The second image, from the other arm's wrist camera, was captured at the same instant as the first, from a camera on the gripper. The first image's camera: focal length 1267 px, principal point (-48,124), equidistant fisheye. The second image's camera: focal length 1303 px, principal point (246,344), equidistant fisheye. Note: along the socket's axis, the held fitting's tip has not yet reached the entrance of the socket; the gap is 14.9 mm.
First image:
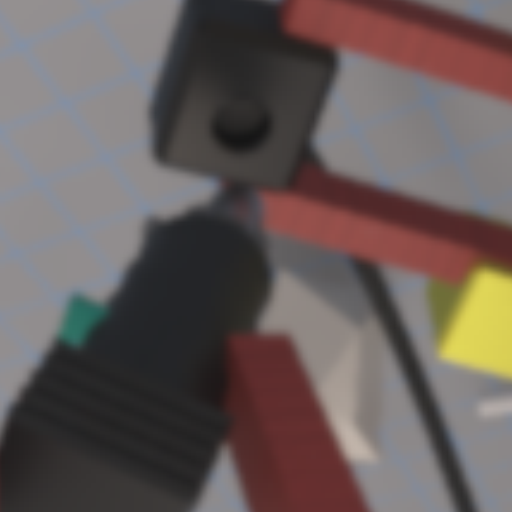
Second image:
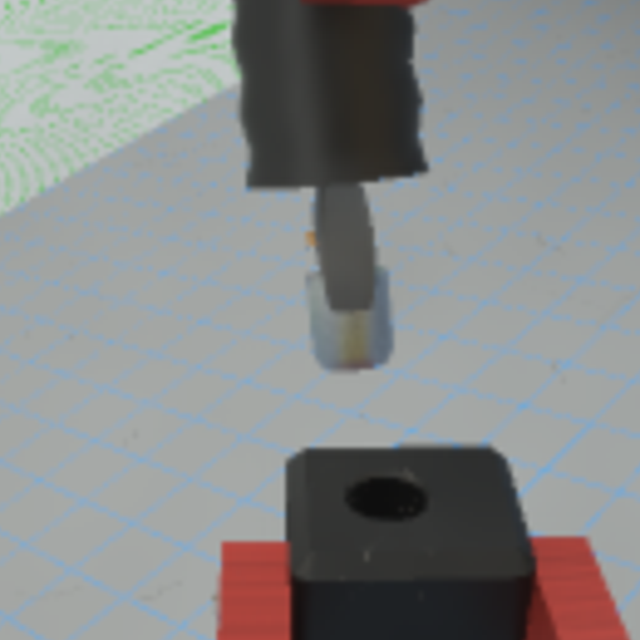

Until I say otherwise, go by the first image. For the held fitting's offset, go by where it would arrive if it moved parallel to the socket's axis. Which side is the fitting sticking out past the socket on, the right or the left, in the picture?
left
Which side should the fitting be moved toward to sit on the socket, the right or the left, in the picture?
right
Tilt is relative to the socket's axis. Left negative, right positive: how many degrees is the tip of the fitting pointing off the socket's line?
19°
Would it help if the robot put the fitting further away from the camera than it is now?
No
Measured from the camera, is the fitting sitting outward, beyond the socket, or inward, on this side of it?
Outward
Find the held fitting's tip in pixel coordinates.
(240,203)
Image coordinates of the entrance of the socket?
(241,127)
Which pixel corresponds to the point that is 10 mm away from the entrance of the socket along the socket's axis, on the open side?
(249,161)
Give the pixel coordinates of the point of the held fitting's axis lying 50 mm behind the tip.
(112,450)
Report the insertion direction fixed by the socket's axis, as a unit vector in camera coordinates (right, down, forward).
[0.11, -0.46, 0.88]
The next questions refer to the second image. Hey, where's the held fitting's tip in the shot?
(354,364)
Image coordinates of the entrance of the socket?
(387,495)
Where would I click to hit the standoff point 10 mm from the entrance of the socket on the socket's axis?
(392,410)
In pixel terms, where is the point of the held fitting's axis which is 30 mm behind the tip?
(324,42)
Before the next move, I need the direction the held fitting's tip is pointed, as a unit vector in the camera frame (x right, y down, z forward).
[0.10, 0.98, 0.18]
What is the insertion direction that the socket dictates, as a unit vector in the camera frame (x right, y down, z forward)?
[0.01, 0.88, 0.48]
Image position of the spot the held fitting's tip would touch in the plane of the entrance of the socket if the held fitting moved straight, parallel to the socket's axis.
(349,493)
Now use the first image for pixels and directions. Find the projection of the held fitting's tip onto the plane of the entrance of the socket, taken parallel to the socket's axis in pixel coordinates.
(230,149)
